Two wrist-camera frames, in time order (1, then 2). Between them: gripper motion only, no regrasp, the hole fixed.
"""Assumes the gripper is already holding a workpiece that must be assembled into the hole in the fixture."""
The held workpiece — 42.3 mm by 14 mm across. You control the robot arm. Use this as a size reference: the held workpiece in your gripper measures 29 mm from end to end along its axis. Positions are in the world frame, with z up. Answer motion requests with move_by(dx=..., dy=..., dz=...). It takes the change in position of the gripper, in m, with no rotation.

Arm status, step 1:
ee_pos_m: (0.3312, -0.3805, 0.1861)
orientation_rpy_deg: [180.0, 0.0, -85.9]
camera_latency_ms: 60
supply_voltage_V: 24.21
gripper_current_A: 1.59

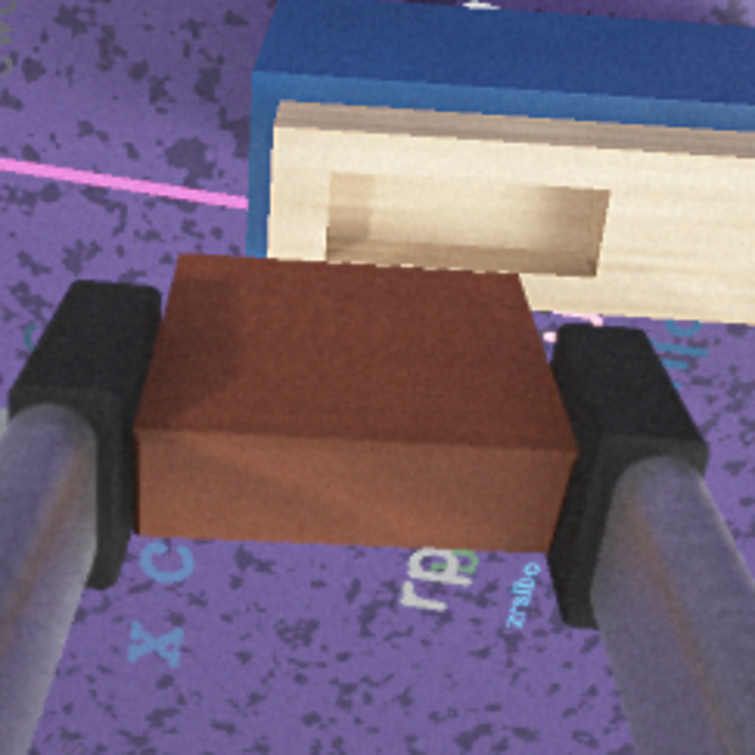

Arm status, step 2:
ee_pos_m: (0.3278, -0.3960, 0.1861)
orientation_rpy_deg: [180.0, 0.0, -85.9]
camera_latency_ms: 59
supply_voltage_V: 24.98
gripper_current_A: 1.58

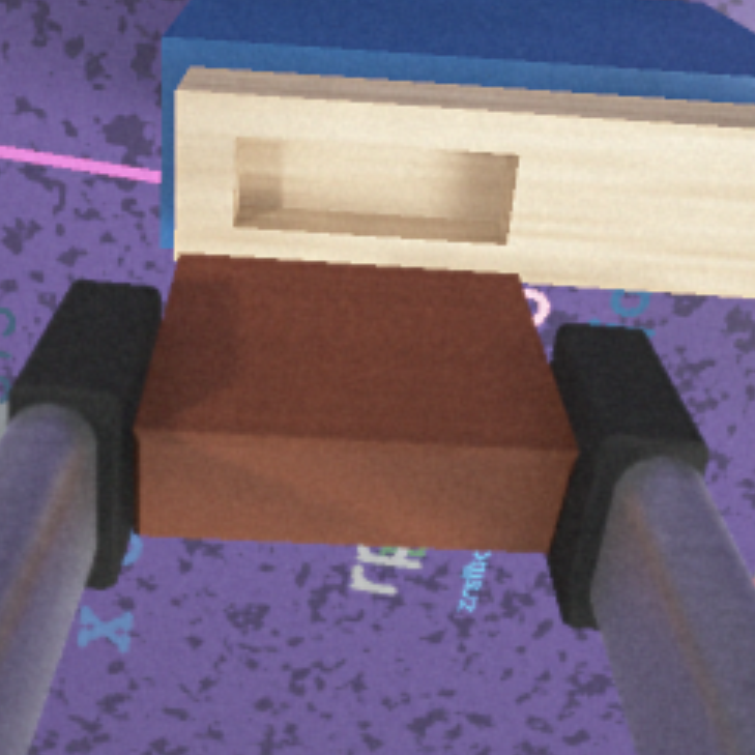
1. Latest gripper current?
1.58 A
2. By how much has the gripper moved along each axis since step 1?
(-0.0034, -0.0155, 0.0000)
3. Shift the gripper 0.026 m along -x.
move_by(dx=-0.0260, dy=0.0000, dz=0.0000)
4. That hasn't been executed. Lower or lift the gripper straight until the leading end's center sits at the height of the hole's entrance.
move_by(dx=0.0000, dy=0.0000, dz=-0.0269)
